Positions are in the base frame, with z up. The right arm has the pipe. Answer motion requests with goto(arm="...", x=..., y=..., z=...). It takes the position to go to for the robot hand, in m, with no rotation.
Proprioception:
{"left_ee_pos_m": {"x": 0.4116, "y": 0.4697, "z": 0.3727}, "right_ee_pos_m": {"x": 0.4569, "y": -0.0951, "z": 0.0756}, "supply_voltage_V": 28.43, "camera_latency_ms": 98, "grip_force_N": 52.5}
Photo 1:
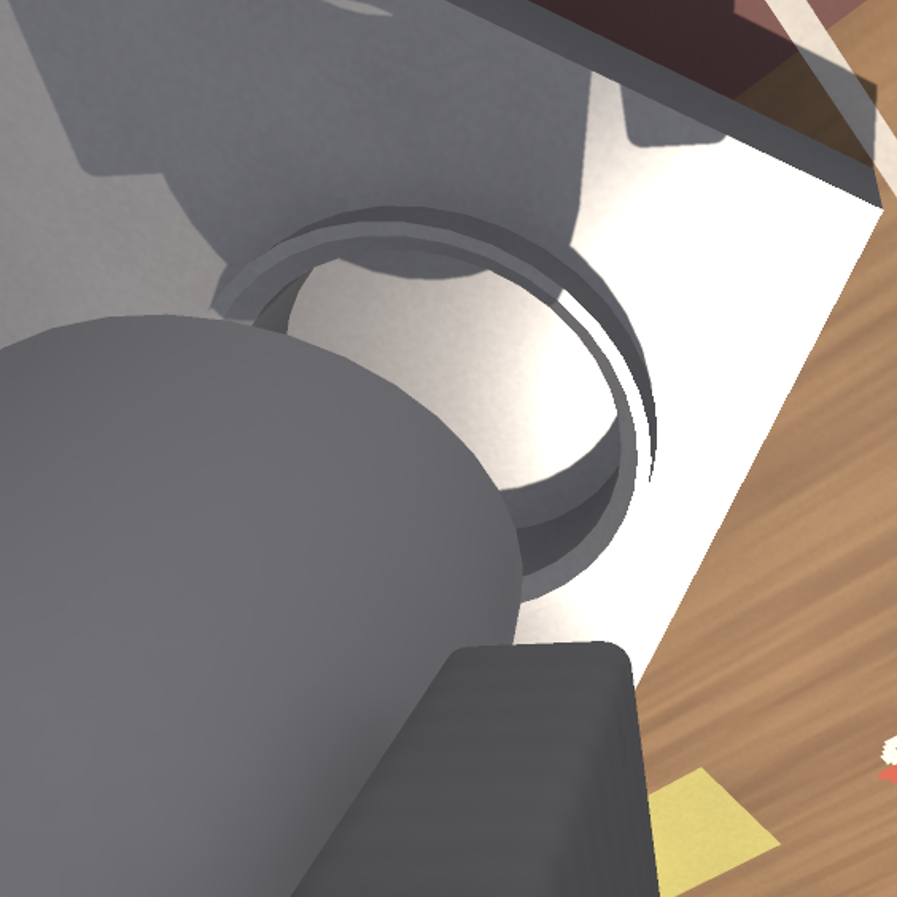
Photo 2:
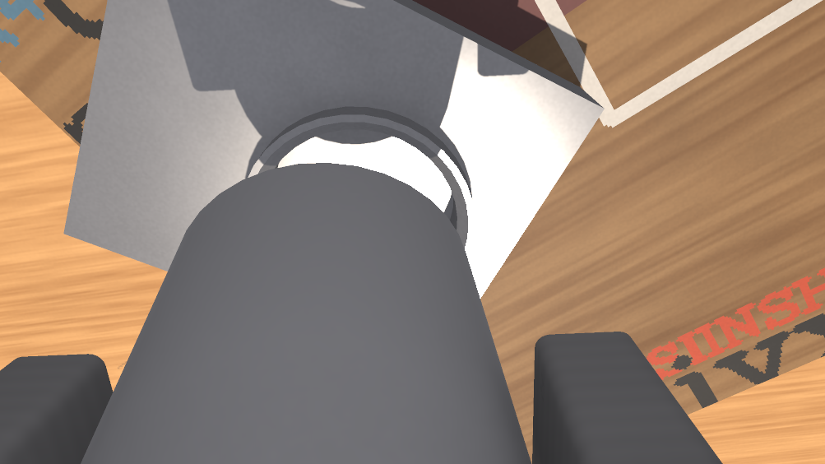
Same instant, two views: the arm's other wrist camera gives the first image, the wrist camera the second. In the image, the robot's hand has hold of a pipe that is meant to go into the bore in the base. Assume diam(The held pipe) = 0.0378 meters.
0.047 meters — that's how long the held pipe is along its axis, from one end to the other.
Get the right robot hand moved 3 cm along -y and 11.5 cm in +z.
goto(arm="right", x=0.4569, y=-0.1251, z=0.1906)

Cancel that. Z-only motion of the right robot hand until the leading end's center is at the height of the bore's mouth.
goto(arm="right", x=0.4569, y=-0.0951, z=0.0432)

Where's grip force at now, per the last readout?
52.5 N
